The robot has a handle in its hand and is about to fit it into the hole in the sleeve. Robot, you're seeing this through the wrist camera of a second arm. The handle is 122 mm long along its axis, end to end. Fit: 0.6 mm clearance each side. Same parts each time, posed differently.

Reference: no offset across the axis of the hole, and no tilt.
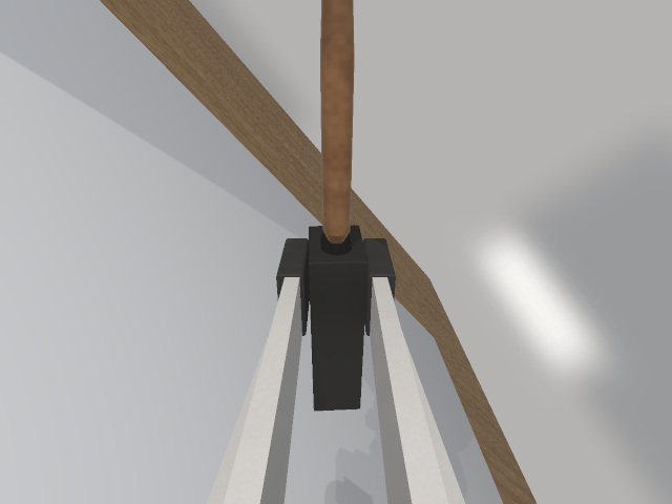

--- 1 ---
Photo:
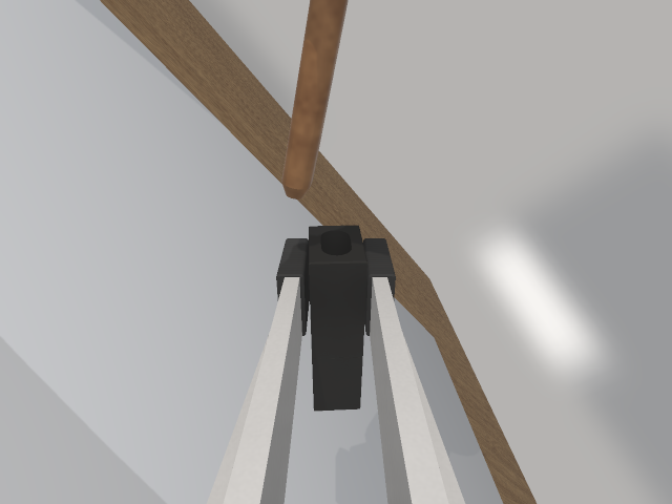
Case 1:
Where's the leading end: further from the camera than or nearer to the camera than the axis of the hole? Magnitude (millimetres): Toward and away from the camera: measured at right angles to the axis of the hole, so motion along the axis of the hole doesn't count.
nearer, 0.3 mm

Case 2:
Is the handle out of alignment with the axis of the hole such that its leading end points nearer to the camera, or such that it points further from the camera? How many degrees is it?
nearer, 0.3°

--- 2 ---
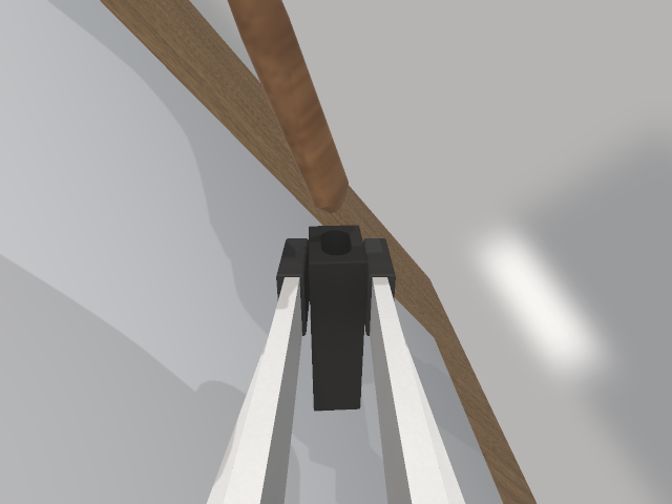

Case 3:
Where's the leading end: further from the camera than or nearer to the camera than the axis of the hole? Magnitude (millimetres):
further, 2.3 mm

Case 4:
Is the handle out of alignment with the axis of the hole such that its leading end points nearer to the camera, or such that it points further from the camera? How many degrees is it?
further, 7.4°

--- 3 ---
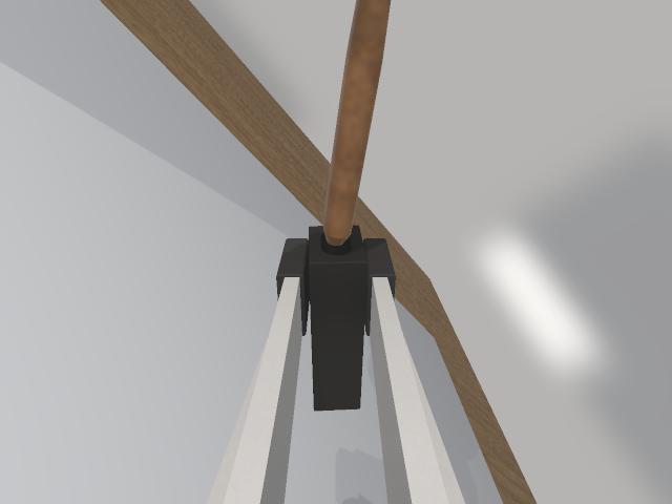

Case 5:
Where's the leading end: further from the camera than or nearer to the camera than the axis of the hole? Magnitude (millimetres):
nearer, 2.7 mm

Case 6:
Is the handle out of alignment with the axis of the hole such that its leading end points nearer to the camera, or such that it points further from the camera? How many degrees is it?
nearer, 0.2°

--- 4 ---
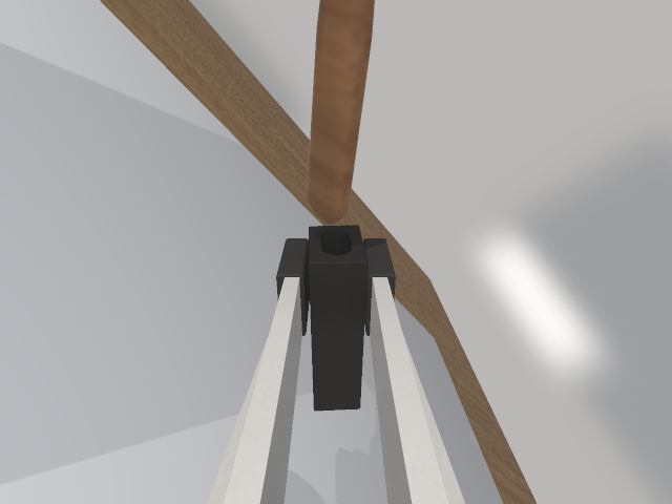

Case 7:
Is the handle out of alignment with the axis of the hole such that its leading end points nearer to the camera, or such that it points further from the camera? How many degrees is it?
further, 9.0°

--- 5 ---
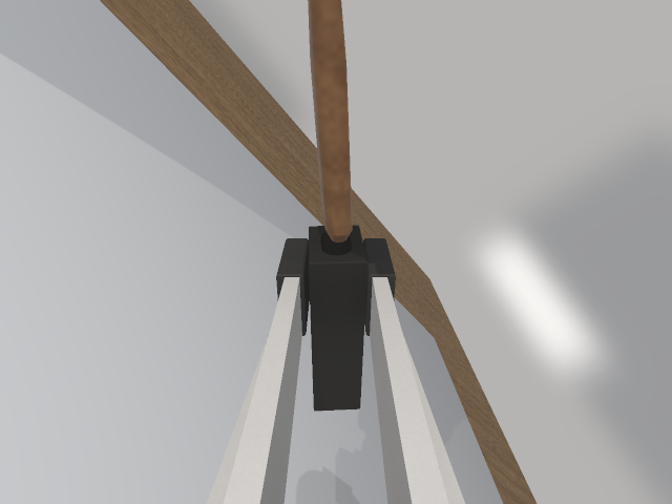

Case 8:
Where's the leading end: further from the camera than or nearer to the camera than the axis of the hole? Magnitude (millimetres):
further, 2.4 mm

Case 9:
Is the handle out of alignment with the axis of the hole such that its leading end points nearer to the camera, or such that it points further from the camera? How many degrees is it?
further, 3.4°

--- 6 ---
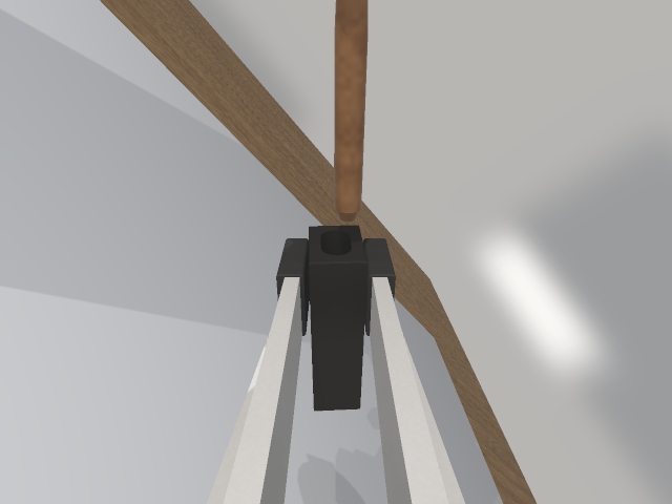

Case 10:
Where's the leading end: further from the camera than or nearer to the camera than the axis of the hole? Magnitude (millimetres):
further, 4.1 mm

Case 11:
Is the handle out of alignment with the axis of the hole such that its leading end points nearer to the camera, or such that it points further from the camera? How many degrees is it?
nearer, 0.8°

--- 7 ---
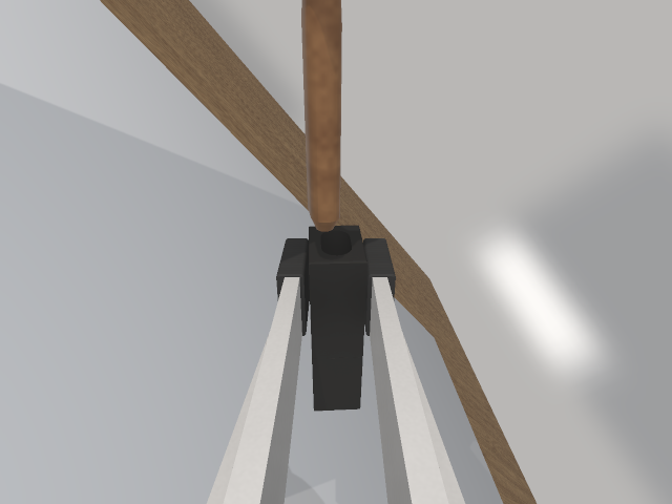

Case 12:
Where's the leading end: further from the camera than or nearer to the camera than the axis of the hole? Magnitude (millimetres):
nearer, 6.3 mm

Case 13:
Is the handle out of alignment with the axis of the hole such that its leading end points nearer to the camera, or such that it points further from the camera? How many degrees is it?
0.0°
